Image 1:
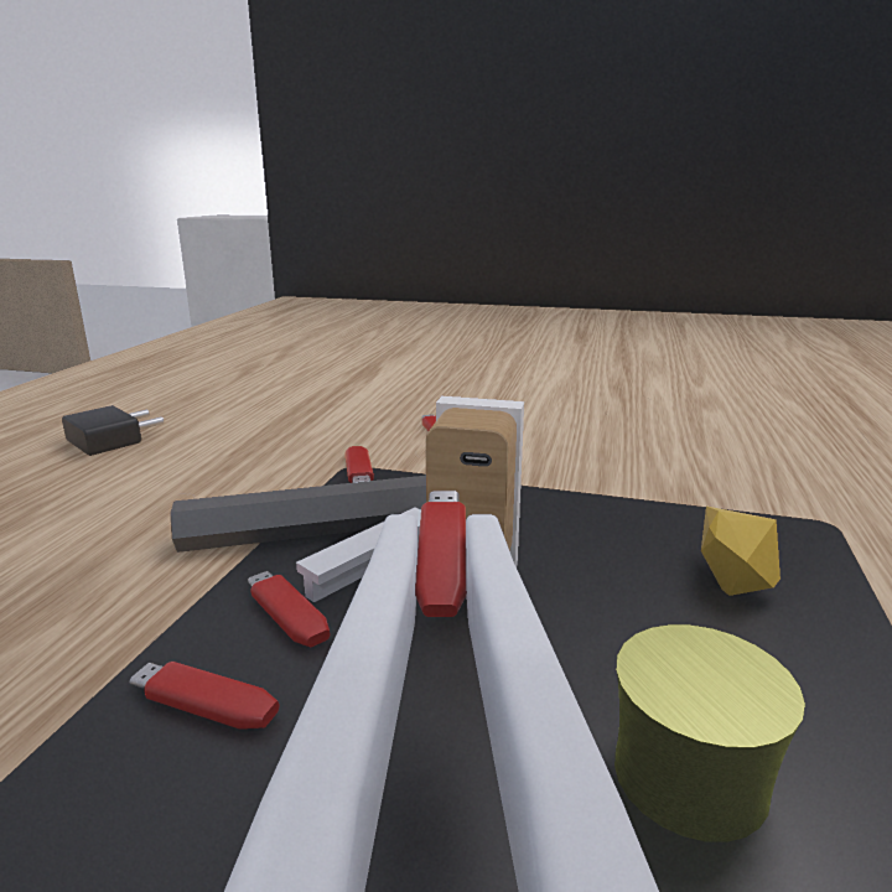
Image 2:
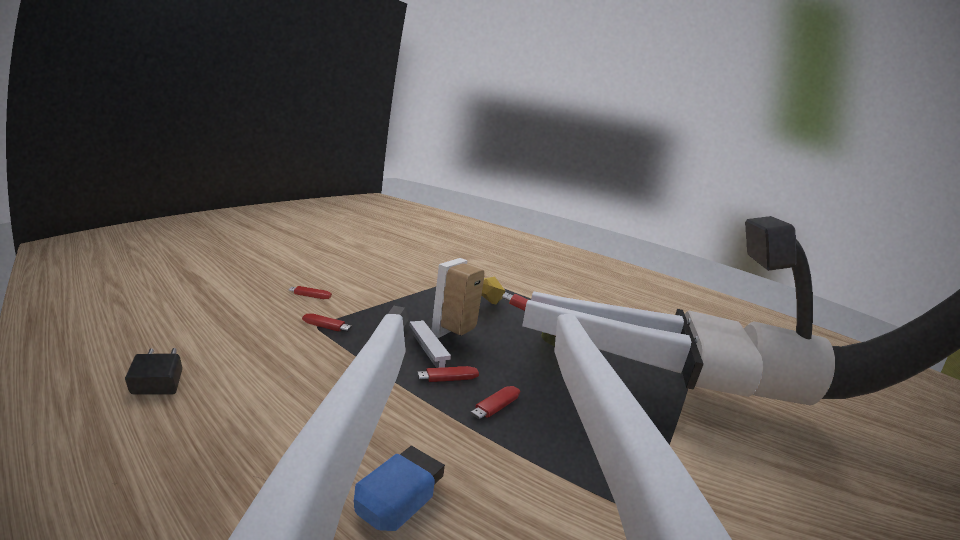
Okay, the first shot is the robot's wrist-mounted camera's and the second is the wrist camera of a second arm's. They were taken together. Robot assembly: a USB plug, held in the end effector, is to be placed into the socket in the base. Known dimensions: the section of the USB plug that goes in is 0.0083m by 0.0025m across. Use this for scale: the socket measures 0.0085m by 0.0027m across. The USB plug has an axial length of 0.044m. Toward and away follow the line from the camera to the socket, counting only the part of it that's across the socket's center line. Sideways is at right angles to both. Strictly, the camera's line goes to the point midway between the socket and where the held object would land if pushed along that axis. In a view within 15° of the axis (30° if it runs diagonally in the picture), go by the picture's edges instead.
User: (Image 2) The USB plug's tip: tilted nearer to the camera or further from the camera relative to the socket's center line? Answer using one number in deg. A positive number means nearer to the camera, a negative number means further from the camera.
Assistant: 15
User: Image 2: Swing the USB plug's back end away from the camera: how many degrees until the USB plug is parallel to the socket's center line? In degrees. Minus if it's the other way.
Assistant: -15
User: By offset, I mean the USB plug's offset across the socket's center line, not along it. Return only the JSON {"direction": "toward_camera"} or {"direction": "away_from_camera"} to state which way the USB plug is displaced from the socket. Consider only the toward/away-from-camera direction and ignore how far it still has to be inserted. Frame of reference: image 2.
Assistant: {"direction": "toward_camera"}
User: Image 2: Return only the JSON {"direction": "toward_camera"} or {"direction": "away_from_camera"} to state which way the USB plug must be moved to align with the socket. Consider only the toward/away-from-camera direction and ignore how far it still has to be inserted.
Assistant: {"direction": "away_from_camera"}
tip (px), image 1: (444, 494)
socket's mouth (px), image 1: (475, 459)
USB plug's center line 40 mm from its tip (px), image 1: (440, 597)
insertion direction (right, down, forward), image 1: [0.24, -0.35, 0.91]
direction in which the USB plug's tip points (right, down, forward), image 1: [0.02, -0.52, 0.85]
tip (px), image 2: (503, 294)
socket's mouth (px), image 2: (477, 282)
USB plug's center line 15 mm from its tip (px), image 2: (521, 302)
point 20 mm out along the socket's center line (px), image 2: (498, 290)
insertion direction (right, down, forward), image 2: [-0.83, -0.29, 0.47]
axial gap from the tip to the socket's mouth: 26.8 mm
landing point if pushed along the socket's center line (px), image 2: (474, 284)
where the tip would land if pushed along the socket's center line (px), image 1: (464, 458)
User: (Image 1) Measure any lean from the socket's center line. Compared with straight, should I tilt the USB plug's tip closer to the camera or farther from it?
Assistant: Farther from the camera.
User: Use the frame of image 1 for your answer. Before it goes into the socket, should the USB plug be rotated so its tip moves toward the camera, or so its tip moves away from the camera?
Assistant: It should be rotated so its tip moves away from the camera.
